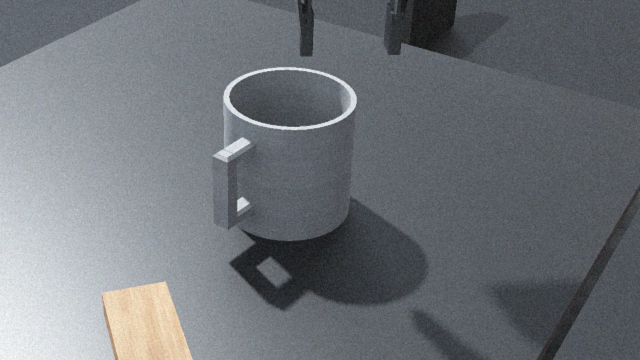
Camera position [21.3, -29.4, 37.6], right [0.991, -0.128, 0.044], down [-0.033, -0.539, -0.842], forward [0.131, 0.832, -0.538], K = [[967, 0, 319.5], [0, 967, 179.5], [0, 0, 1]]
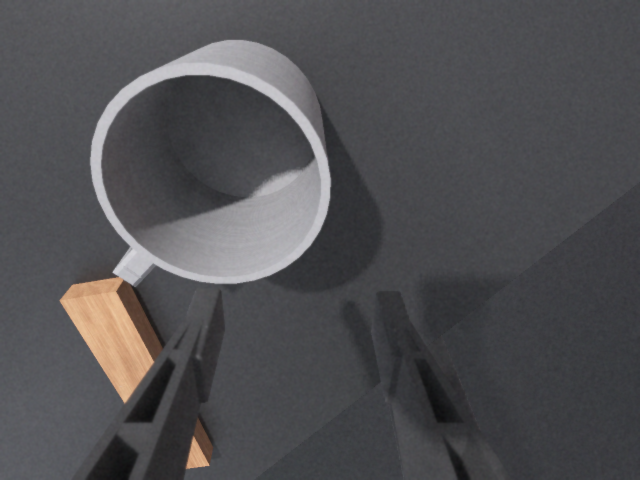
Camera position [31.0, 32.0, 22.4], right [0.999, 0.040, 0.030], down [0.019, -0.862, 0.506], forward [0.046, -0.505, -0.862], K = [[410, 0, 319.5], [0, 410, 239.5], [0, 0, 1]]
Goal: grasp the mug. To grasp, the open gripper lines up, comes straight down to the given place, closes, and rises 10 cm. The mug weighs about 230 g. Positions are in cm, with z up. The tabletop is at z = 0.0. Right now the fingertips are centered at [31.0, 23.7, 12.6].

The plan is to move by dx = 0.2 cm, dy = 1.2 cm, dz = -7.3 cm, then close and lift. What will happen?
It's held firmly, and lifts cleanly.
